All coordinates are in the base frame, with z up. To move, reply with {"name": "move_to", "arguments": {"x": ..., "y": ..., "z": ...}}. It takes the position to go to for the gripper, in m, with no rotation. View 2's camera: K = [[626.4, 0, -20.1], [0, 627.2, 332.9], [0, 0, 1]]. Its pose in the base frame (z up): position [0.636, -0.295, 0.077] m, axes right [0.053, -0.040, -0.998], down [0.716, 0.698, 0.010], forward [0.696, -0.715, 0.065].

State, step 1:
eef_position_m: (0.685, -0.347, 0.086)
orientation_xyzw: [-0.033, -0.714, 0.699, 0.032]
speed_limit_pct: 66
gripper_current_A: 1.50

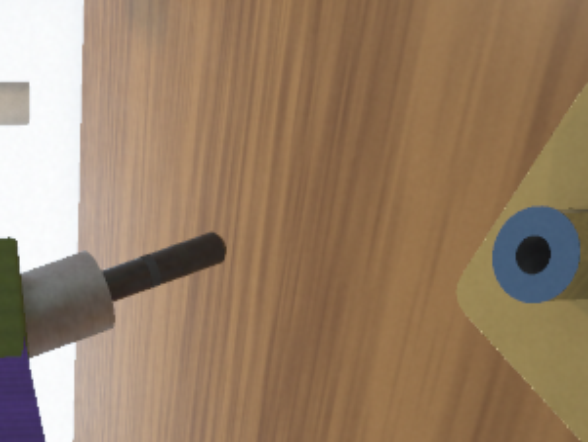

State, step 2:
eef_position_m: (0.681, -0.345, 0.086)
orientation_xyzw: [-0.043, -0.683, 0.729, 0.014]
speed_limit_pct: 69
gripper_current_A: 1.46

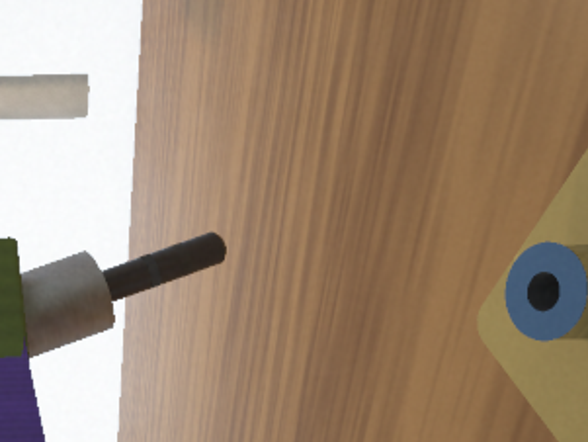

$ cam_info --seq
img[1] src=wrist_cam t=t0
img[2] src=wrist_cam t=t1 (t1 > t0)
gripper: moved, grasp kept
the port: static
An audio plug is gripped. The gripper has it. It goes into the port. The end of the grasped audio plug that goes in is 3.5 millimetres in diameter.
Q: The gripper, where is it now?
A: (0.681, -0.345, 0.086)
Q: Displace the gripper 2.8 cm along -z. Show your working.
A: Now at (0.681, -0.345, 0.086)
Move by (0.000, 0.000, -0.028)
x: 0.681 + 0.000 = 0.681
y: -0.345 + 0.000 = -0.345
z: 0.086 - 0.028 = 0.058
Answer: {"name": "move_to", "arguments": {"x": 0.681, "y": -0.345, "z": 0.058}}
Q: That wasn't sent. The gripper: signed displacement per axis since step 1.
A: (-0.004, 0.002, 0.000)
